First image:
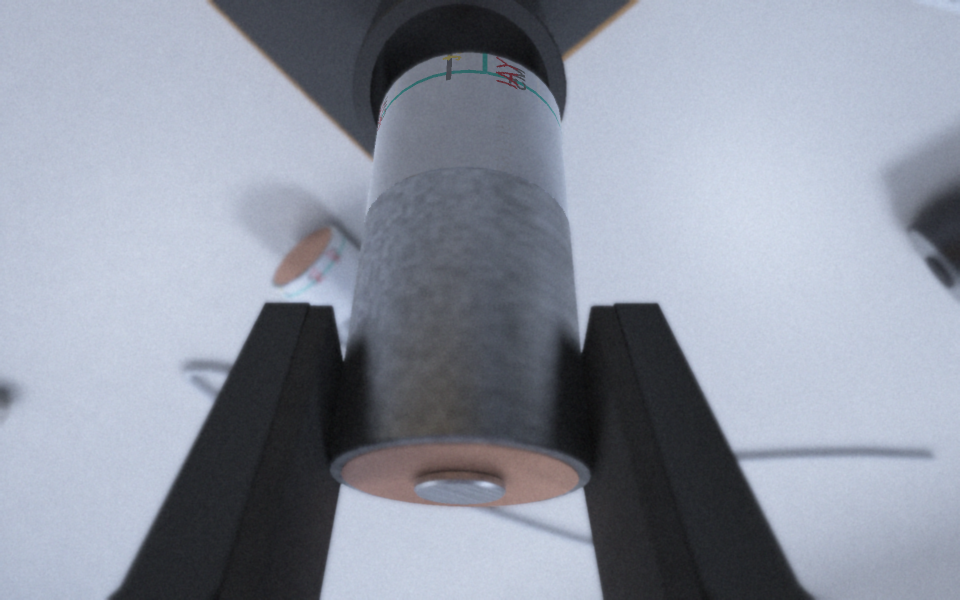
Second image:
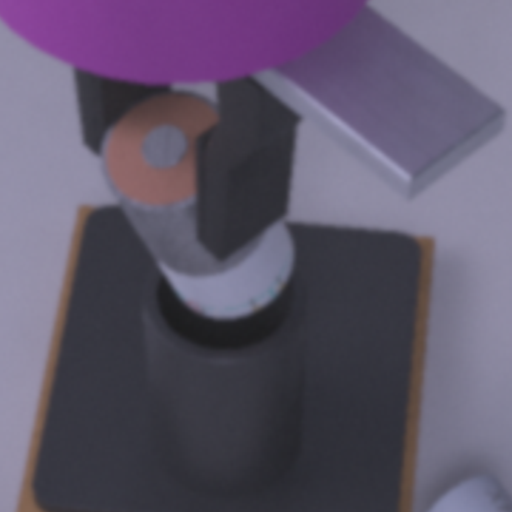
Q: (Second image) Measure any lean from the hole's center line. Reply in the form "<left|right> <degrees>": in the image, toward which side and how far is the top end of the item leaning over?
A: left 14
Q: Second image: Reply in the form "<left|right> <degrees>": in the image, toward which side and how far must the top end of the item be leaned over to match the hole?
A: right 14
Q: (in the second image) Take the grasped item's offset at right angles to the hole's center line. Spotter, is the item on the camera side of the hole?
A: Yes
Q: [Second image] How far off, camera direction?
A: 1 mm too close to the camera.
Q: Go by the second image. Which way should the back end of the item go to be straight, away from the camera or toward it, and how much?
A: Away from the camera, 12 degrees.
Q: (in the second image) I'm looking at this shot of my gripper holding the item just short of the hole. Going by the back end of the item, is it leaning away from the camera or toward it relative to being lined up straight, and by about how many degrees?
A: Toward the camera, 12°
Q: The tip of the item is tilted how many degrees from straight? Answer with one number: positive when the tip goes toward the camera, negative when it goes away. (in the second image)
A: -12°
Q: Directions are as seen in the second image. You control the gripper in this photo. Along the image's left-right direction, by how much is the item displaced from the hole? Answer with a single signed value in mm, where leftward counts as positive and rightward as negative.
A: -2 mm
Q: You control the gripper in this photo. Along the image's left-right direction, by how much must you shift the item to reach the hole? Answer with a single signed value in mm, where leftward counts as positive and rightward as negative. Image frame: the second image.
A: +2 mm
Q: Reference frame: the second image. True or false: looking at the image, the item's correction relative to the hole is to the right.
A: False
